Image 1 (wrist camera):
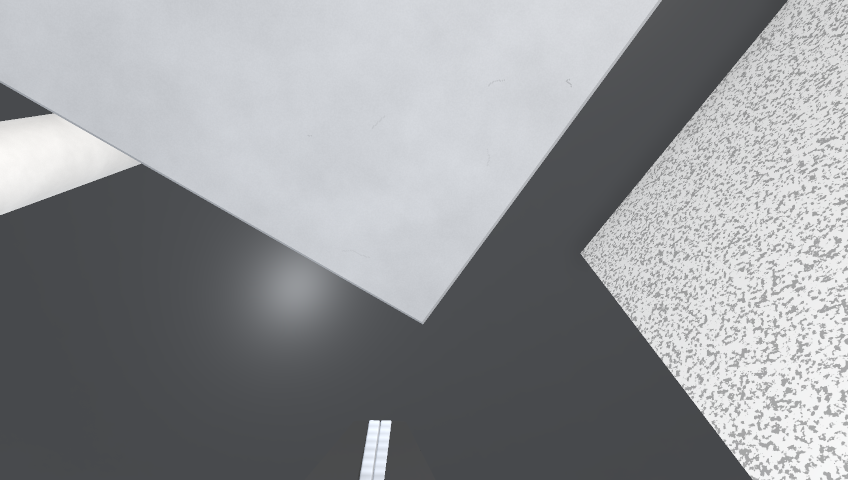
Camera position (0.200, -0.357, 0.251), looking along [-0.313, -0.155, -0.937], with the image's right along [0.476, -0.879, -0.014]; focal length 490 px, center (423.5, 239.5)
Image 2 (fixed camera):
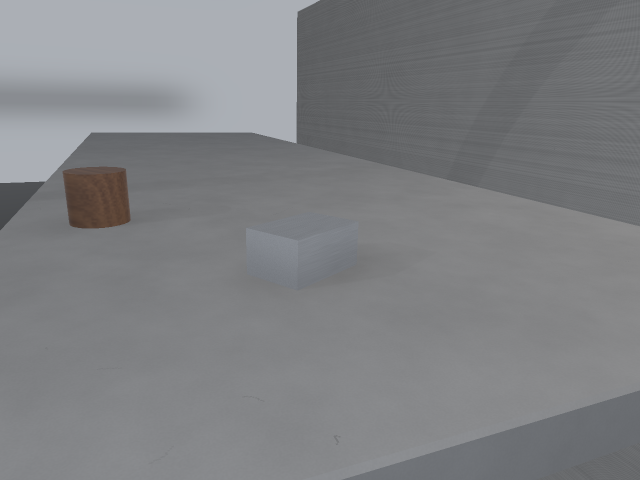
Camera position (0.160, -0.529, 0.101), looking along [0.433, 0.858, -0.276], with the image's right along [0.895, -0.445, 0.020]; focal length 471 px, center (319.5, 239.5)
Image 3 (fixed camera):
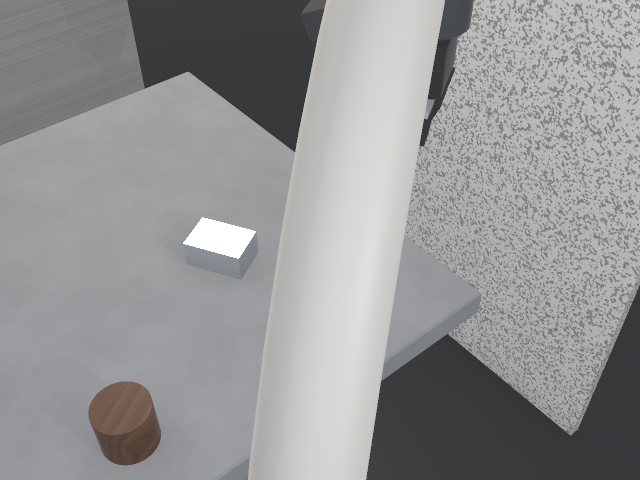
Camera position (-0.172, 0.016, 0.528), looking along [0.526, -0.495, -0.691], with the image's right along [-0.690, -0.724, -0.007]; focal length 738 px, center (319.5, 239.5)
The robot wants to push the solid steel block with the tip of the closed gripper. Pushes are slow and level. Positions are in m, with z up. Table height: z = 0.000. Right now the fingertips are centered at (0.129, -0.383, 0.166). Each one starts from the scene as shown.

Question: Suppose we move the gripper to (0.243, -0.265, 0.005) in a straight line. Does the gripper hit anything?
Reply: Yes.

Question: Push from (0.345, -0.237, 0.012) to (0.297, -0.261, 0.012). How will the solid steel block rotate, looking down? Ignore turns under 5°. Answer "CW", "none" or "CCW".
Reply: none

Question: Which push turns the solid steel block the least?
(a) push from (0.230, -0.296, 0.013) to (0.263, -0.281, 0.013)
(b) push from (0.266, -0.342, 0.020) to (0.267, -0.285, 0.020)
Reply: (a)

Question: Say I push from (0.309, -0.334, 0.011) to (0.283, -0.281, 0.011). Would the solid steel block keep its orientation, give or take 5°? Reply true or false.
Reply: true

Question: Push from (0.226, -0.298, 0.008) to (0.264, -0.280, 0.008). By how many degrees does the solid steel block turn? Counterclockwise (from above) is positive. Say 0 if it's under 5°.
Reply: 0

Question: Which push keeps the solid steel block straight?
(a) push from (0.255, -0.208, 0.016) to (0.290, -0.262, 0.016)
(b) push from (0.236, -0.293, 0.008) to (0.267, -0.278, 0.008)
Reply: (b)

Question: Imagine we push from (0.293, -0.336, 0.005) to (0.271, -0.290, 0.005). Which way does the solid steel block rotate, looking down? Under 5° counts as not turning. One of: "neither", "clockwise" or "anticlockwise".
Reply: clockwise

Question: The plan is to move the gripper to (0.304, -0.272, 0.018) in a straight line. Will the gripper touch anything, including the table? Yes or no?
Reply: Yes

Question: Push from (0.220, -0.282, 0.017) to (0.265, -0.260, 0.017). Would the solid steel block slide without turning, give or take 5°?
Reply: No.

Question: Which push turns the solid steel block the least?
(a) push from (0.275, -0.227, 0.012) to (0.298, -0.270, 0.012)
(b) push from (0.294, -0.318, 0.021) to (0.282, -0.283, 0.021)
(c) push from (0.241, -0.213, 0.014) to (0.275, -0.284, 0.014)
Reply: (b)
